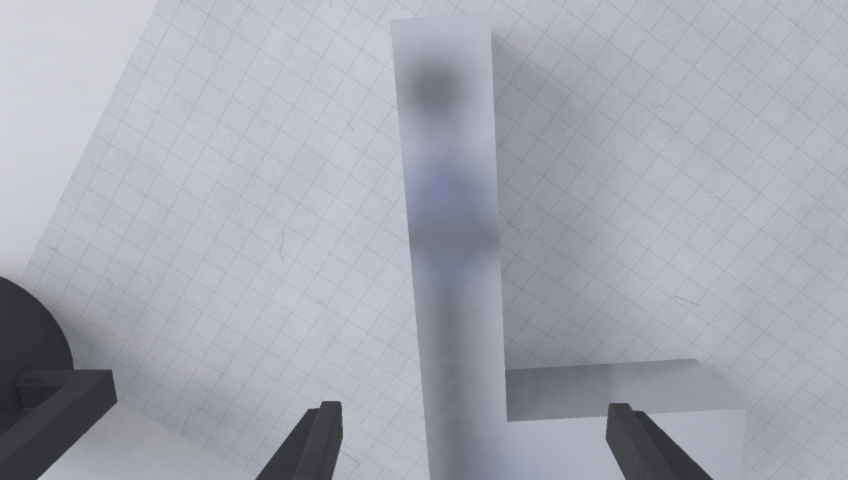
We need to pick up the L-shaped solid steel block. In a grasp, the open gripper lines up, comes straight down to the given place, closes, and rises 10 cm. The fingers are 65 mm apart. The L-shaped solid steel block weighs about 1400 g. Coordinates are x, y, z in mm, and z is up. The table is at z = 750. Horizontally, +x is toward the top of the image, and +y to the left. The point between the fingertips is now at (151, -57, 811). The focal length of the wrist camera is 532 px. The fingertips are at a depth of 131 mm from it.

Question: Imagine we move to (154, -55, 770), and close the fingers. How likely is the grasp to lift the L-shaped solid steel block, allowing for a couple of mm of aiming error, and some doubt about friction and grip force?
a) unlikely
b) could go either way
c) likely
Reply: b
